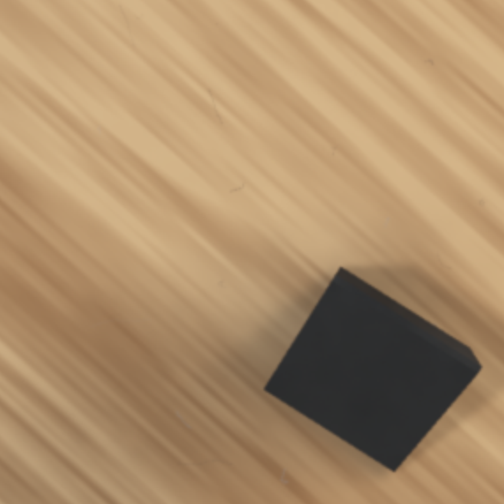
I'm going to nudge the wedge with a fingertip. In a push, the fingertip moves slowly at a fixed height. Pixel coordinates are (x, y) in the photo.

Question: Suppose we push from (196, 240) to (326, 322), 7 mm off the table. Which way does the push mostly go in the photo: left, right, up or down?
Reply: right

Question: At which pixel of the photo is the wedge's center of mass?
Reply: (377, 357)

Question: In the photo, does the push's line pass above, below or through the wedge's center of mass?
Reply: Through it

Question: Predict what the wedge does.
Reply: It slides along with almost no turn.
